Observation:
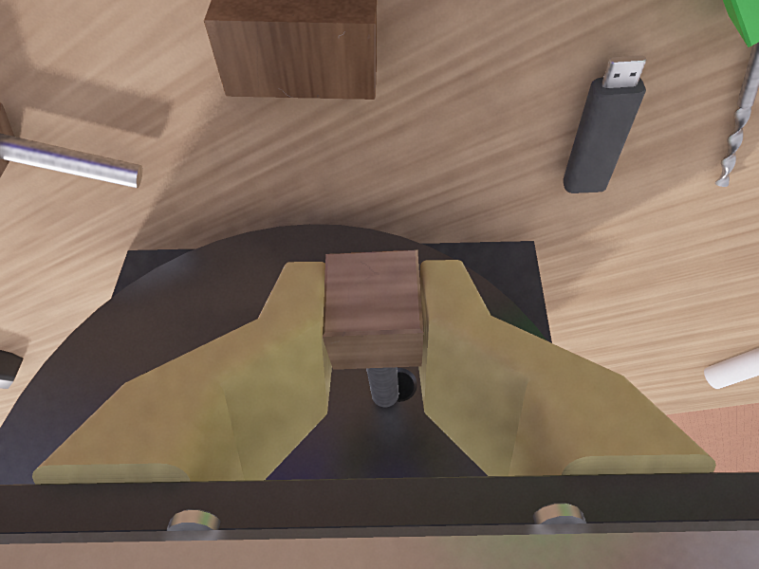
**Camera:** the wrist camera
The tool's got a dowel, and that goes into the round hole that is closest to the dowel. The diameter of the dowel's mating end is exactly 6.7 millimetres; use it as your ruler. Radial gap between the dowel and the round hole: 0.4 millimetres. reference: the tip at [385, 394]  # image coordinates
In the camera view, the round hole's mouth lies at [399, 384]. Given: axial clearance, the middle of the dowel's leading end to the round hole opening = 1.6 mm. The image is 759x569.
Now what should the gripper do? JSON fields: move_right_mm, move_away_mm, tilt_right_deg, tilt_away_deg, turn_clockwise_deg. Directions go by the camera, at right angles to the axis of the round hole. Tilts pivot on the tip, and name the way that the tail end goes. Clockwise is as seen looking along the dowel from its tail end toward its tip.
{"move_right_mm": 3.8, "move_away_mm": 2.6, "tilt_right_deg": -1, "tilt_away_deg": 0, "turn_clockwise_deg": 0}
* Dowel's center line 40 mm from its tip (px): [375, 317]
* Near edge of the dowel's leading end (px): [386, 407]
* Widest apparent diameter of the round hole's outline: 29 px
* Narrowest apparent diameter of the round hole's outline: 28 px
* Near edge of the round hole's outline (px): [401, 398]
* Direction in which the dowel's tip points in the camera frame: [0.05, 0.53, 0.85]
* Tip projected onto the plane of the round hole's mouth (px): [385, 396]
